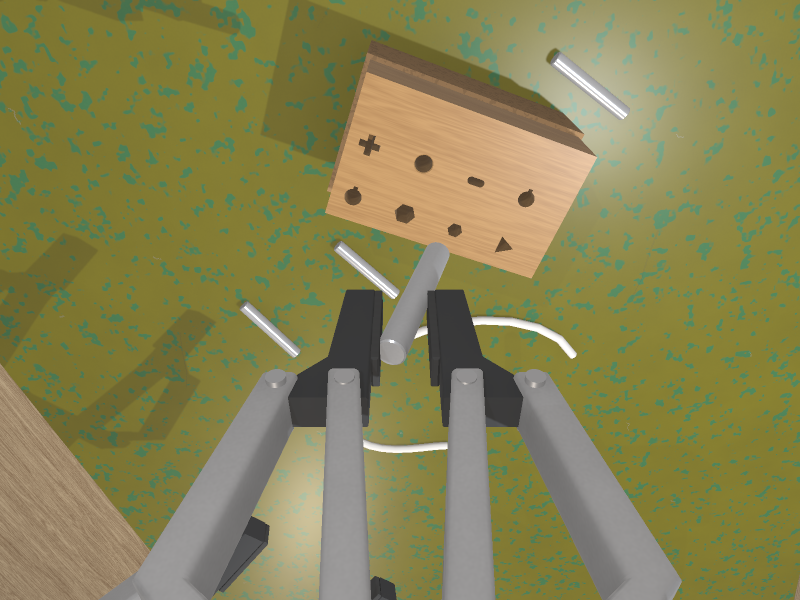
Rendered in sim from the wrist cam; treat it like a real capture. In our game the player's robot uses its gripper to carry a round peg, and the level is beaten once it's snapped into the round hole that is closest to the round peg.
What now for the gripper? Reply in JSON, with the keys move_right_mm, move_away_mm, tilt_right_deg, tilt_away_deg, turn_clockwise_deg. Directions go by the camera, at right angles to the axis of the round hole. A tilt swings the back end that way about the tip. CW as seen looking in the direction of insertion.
{"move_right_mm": -1.6, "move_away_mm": 0.2, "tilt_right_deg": 16, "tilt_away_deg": 0, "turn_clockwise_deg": 0}
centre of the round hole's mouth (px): (423,163)
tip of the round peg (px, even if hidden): (437,252)
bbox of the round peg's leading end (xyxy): [426, 242, 448, 262]
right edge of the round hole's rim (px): (432,162)
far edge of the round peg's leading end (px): (438,262)
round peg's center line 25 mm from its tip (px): (418,293)
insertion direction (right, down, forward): [0.00, -0.54, 0.84]
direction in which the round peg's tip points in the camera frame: [0.27, -0.55, 0.79]
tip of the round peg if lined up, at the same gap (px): (432,253)
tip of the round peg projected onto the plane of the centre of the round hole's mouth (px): (427,163)
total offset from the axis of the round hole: 1.6 mm
